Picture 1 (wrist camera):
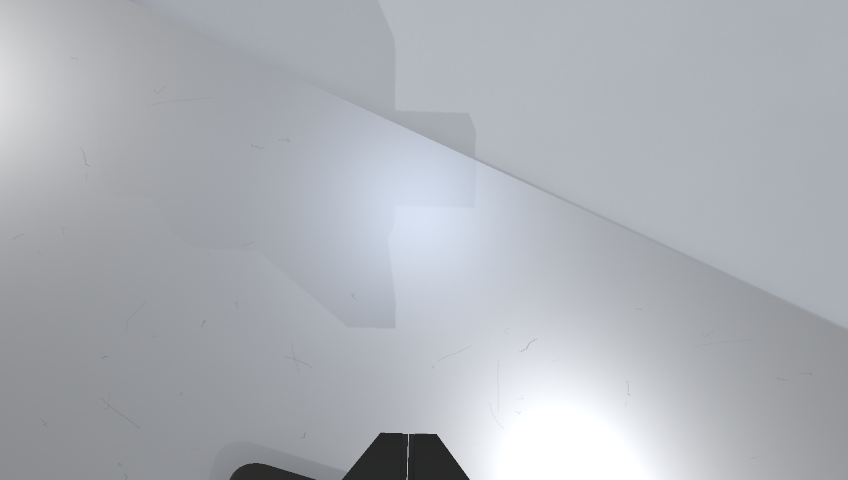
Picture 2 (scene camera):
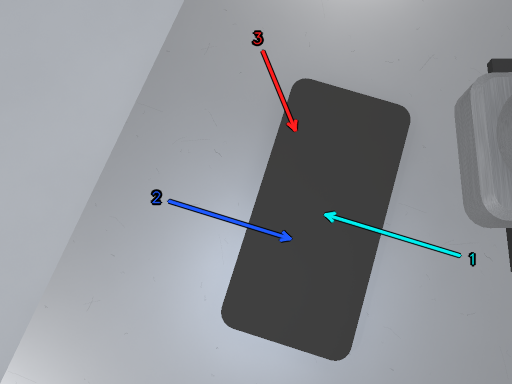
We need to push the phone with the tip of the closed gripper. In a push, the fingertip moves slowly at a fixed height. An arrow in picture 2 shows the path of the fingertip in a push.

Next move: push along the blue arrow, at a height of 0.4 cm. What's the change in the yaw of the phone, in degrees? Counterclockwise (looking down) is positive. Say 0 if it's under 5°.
17

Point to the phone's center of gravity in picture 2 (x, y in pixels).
(318, 212)
